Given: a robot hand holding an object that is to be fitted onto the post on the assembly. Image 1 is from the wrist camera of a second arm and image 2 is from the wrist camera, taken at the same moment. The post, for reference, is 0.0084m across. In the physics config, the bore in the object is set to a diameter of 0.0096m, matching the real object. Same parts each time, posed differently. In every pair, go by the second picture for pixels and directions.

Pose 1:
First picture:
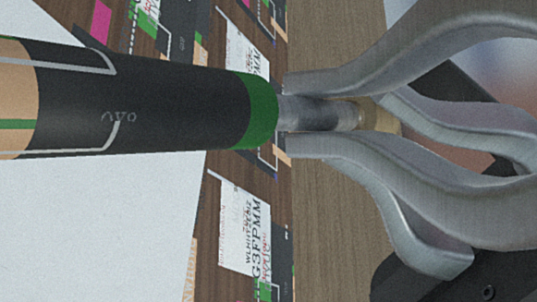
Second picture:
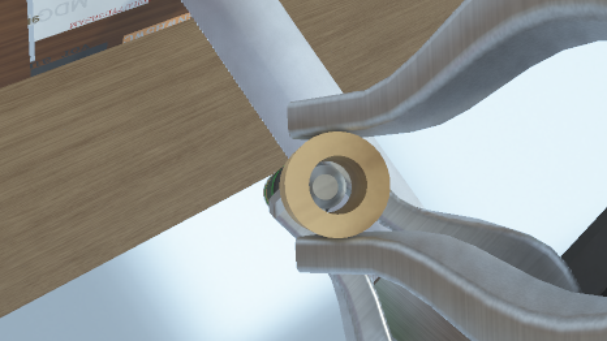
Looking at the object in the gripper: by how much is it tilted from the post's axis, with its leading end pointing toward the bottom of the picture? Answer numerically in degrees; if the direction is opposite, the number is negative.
0
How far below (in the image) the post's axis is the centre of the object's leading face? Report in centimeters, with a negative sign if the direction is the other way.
0.0
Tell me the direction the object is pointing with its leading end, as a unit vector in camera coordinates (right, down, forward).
[-0.16, -0.05, 0.98]

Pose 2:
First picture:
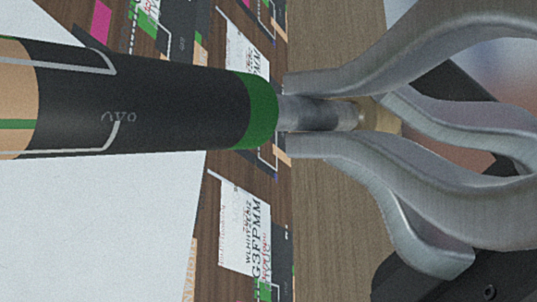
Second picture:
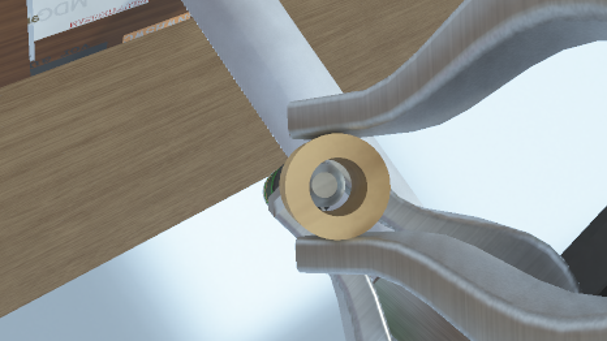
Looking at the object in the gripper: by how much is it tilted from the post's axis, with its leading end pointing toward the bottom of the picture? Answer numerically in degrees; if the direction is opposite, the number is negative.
-2
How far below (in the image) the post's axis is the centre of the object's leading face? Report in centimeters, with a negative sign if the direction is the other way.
0.0
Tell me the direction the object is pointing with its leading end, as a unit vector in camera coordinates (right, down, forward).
[-0.17, -0.09, 0.98]

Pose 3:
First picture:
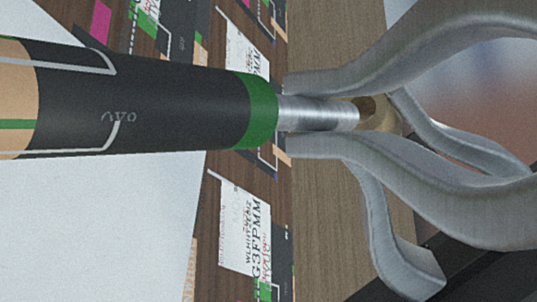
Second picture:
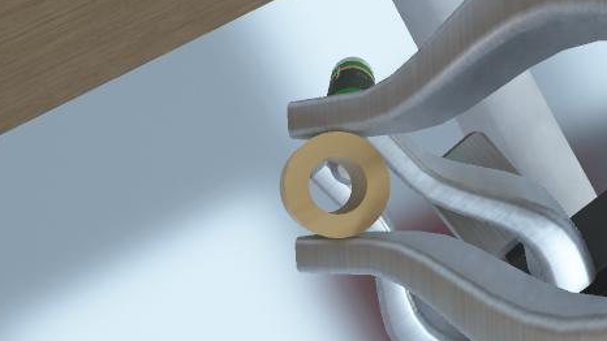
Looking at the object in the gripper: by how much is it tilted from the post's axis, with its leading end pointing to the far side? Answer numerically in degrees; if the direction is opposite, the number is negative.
19
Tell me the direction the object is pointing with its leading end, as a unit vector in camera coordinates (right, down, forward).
[-0.16, -0.05, 0.98]
